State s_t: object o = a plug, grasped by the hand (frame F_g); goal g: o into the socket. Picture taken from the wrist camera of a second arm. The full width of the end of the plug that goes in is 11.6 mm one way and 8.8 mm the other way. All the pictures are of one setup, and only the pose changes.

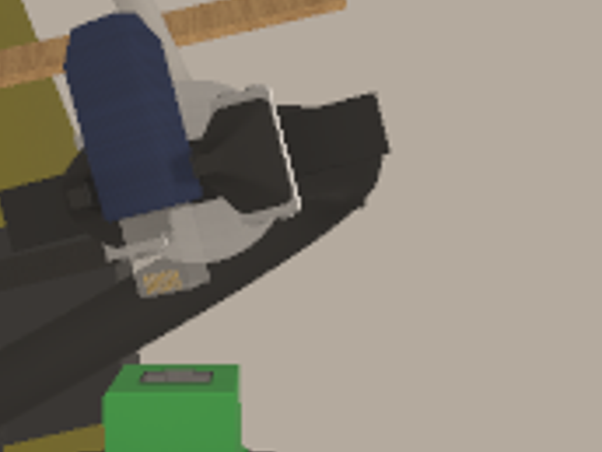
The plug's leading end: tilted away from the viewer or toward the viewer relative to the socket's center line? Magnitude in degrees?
Toward, 2°
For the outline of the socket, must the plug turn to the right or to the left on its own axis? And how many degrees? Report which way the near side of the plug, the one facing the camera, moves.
Right, 28°
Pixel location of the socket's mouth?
(176, 377)
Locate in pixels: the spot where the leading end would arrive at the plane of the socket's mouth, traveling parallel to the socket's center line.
(176, 373)
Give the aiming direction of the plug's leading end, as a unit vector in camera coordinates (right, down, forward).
[0.25, 0.97, 0.05]

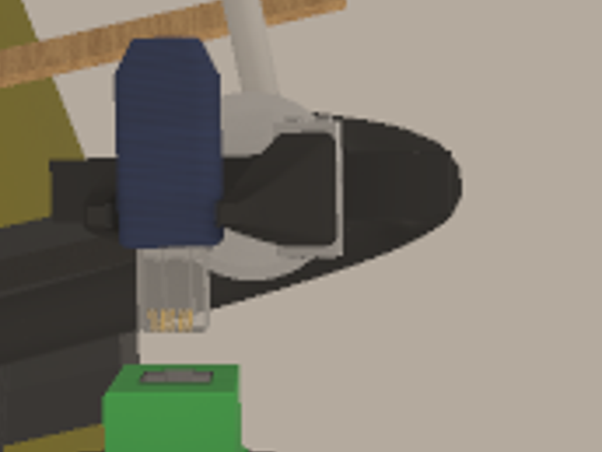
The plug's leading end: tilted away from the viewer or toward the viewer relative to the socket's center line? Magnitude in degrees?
0°
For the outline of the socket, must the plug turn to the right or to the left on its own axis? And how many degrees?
Right, 4°
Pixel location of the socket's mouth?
(176, 377)
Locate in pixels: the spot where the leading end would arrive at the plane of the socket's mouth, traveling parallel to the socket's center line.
(175, 383)
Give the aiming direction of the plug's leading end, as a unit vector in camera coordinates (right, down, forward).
[0.02, 1.00, 0.06]

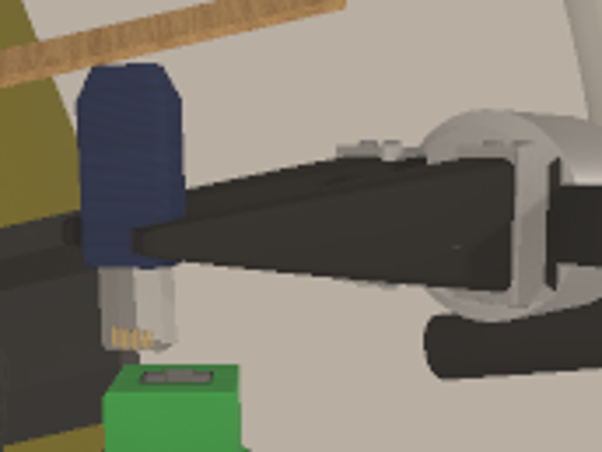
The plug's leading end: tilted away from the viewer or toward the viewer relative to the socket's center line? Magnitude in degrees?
Away, 1°
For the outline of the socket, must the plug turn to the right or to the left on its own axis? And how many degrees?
Right, 15°
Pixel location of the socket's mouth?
(176, 377)
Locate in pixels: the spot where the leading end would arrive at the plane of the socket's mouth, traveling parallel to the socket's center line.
(140, 377)
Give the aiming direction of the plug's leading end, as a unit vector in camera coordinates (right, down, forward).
[0.03, 1.00, 0.08]

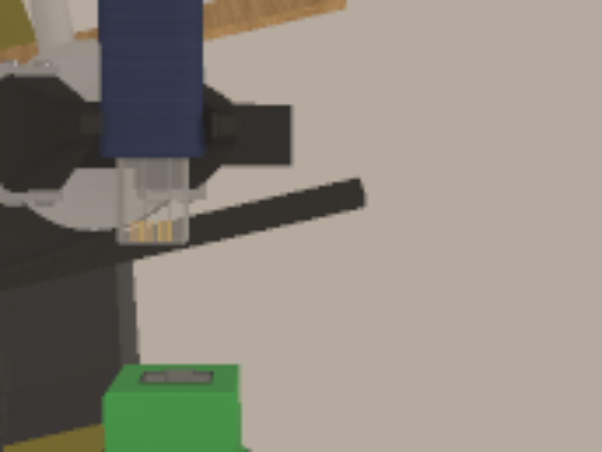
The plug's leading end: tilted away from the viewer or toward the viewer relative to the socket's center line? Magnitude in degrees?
0°
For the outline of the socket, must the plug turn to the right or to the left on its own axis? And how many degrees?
Right, 2°
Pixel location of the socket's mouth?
(176, 377)
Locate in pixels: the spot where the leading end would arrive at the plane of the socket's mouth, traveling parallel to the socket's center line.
(154, 379)
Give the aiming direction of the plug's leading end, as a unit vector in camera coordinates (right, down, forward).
[0.00, 1.00, 0.06]

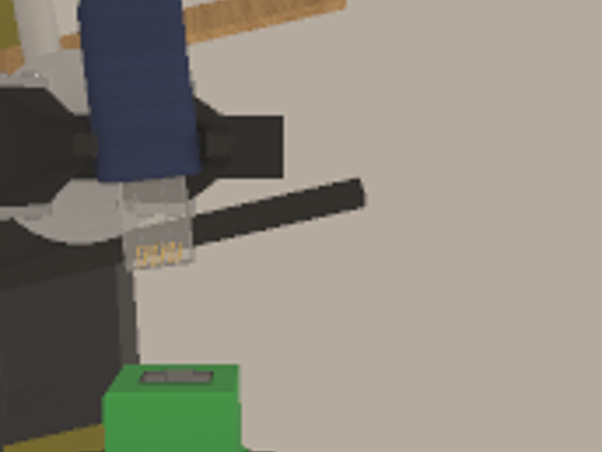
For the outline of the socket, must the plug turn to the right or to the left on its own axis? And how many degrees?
Left, 11°
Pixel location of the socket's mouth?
(176, 377)
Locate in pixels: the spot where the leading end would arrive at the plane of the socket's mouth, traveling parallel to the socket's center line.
(160, 386)
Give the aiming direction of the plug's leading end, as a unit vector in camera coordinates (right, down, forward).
[0.11, 0.99, 0.06]

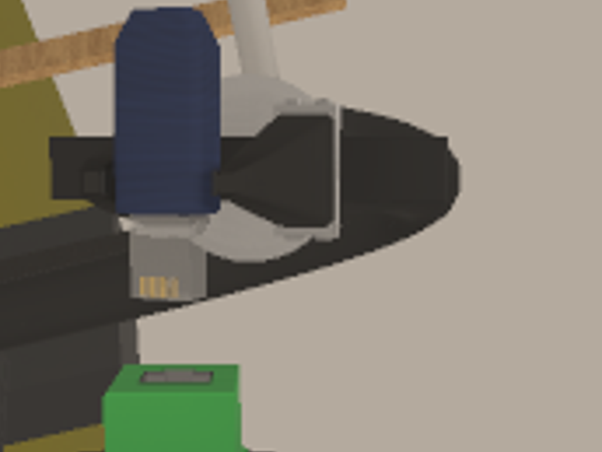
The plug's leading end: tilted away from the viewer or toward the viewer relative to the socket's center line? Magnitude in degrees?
0°
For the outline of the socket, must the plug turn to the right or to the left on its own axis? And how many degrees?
Right, 21°
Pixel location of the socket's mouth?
(176, 377)
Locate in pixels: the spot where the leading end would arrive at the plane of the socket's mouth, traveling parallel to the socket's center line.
(169, 380)
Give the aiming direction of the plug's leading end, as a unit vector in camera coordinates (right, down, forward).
[0.00, 1.00, 0.06]

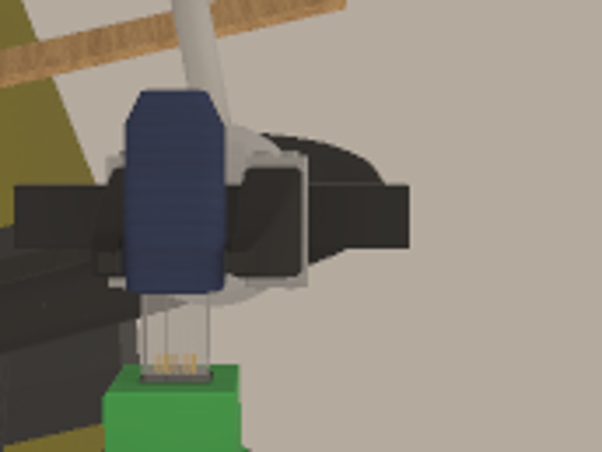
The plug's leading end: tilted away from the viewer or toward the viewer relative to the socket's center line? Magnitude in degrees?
0°
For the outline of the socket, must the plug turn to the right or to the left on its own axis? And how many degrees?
0°
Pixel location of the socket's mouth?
(176, 377)
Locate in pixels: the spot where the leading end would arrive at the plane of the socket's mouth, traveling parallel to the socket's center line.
(176, 377)
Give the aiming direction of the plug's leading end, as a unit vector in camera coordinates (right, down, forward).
[0.00, 1.00, 0.06]

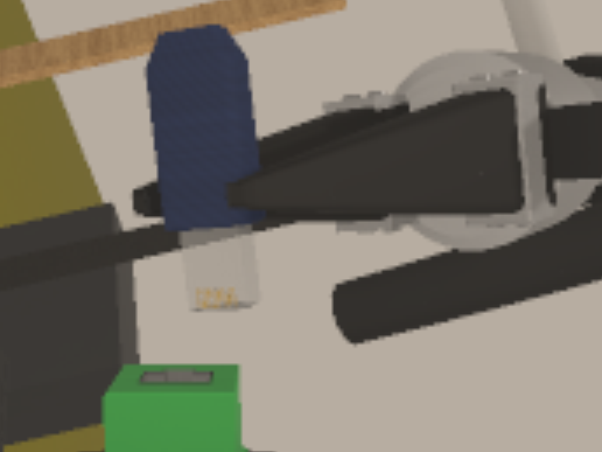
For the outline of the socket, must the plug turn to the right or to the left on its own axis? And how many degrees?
Right, 21°
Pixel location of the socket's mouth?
(176, 377)
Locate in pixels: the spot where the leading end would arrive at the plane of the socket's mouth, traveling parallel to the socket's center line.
(225, 373)
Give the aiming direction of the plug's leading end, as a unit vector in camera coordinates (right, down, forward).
[0.11, 0.99, 0.06]
